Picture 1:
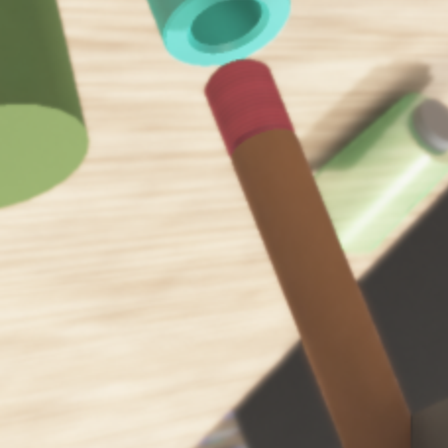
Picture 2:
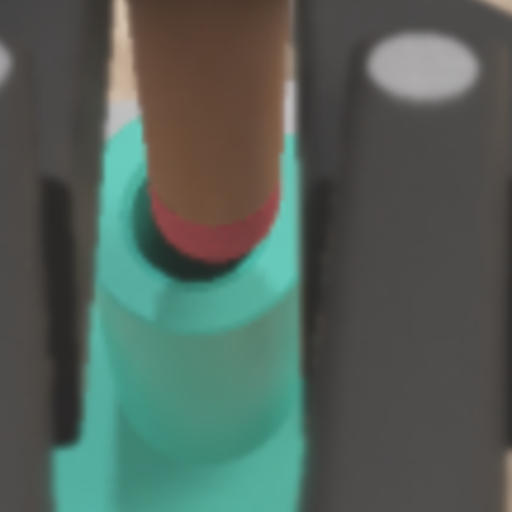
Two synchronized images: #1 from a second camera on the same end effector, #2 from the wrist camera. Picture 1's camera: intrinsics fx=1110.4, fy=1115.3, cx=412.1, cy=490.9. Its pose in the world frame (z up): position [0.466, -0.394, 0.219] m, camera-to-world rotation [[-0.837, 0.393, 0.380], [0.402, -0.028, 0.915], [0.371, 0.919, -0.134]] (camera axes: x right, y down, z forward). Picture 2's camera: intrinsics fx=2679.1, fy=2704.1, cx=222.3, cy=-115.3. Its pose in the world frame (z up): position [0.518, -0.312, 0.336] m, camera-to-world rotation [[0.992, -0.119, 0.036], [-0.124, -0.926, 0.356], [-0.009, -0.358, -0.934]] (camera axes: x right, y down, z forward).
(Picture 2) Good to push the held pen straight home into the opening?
Not yet. Move the held pen 0.17 cm to the left and 0.06 cm toward the top of the picture. Then guide it straight in.
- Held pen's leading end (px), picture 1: [235, 76]
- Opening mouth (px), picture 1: [228, 26]
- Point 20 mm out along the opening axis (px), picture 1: [279, 152]
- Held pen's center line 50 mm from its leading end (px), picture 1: [367, 406]
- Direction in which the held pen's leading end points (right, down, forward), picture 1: [-0.37, -0.92, 0.13]
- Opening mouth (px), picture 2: [196, 215]
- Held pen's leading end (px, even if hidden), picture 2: [216, 199]
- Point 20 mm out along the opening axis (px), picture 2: [191, 146]
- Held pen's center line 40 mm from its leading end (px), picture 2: [209, 37]
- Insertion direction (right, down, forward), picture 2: [0.01, 0.36, 0.93]
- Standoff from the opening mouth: 0.73 cm
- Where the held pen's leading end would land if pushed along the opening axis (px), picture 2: [217, 222]
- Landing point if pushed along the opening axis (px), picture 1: [216, 30]
